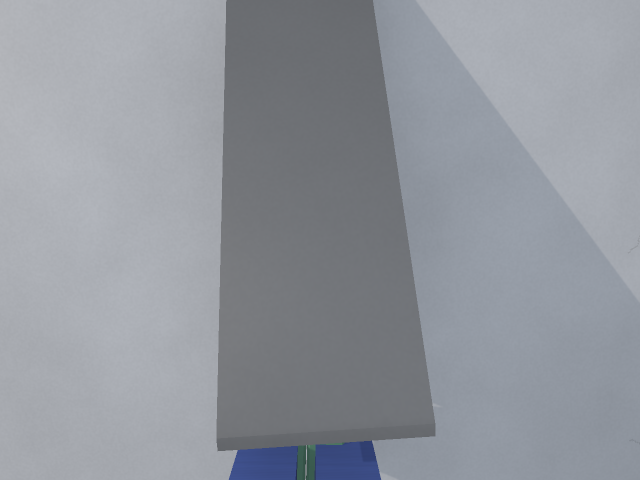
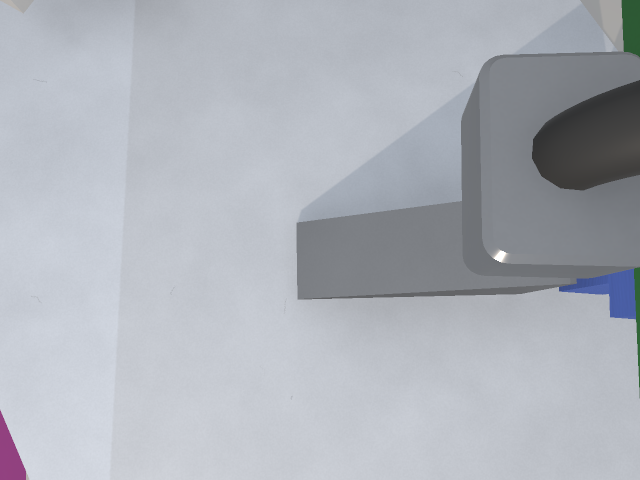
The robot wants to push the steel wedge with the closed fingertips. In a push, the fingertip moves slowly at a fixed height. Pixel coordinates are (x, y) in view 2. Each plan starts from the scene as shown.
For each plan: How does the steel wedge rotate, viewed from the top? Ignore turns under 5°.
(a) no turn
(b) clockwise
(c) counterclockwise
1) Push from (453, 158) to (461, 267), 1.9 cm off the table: b
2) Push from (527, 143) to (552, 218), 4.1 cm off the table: b
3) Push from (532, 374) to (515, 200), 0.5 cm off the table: c
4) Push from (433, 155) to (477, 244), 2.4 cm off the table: b
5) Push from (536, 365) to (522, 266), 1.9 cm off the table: c
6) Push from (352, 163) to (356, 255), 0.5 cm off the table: c
